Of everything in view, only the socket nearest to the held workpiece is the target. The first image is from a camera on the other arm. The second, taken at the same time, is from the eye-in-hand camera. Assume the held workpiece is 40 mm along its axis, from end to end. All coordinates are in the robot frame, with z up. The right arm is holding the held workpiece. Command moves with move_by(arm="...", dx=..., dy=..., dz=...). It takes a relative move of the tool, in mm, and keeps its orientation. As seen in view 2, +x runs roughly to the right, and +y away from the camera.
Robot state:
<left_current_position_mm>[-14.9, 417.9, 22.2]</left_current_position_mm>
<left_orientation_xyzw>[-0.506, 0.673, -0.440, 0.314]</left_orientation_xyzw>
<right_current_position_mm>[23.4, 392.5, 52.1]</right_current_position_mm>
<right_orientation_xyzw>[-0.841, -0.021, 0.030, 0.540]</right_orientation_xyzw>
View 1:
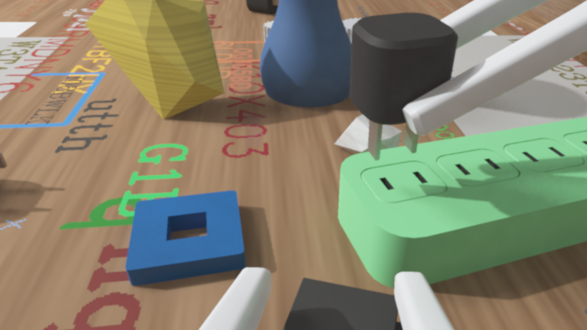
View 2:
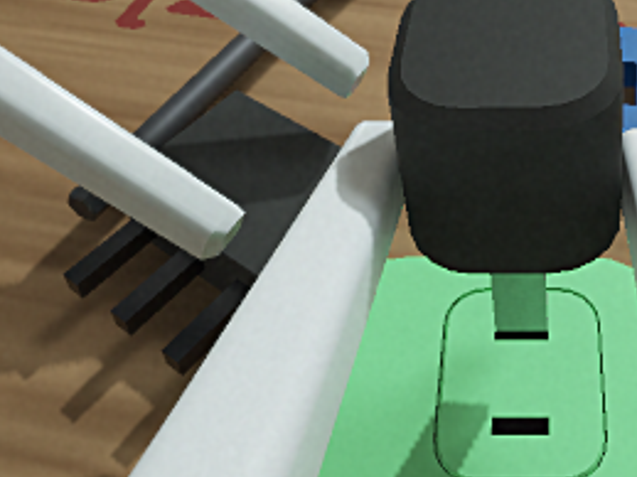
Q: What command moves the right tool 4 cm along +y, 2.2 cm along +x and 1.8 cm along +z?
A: move_by(arm="right", dx=22.0, dy=40.0, dz=18.0)
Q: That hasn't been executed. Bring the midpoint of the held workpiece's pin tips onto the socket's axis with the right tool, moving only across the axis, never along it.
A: move_by(arm="right", dx=0.1, dy=-5.7, dz=0.0)
